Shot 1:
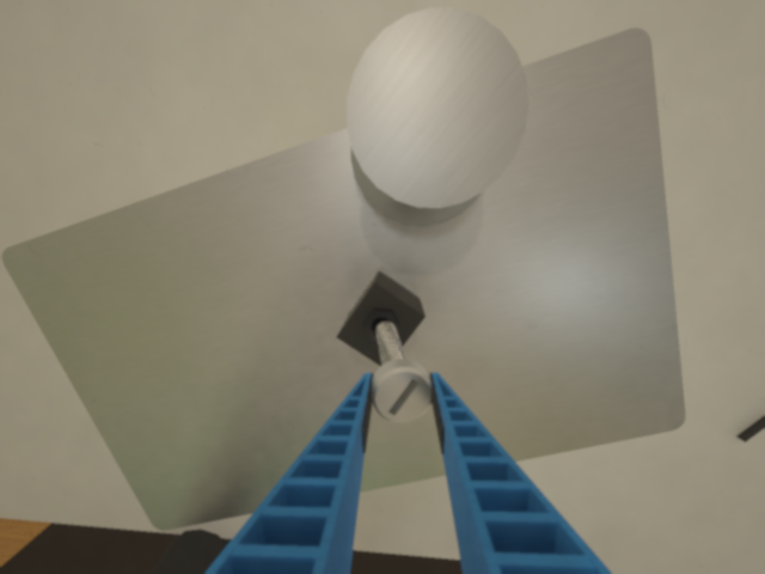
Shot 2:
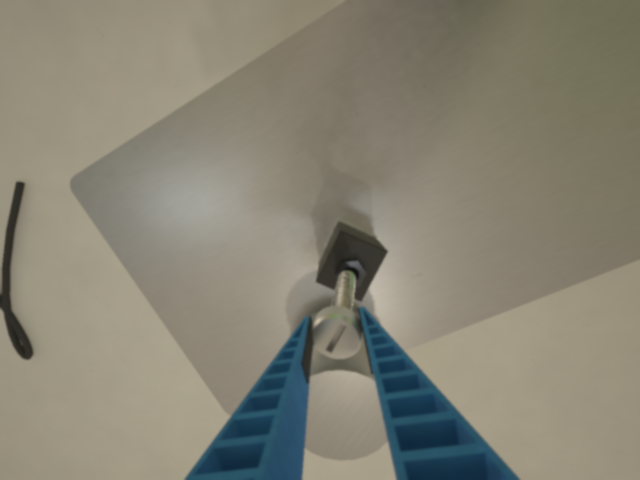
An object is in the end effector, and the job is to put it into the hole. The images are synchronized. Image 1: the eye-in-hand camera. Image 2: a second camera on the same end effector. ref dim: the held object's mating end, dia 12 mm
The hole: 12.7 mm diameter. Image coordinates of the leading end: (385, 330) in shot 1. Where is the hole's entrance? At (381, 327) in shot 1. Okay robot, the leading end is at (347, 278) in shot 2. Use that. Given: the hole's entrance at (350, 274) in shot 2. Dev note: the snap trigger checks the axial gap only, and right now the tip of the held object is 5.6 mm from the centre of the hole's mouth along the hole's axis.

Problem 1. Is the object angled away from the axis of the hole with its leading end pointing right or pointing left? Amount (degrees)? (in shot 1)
left, 8°

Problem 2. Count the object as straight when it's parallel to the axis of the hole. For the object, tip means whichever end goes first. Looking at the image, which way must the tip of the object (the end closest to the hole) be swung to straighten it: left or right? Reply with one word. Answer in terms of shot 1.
right

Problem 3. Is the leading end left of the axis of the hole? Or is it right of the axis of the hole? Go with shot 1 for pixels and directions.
right

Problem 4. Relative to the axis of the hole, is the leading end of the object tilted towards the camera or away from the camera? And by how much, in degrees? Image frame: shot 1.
away, 1°
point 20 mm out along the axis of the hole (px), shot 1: (379, 339)
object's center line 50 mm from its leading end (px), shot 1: (397, 373)
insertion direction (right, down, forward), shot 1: [0.05, -0.21, 0.98]
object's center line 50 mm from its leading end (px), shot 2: (339, 317)
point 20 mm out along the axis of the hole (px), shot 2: (353, 285)
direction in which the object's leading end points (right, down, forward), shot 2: [0.19, -0.24, 0.95]
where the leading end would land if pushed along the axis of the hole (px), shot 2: (346, 275)
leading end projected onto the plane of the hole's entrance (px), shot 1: (386, 327)
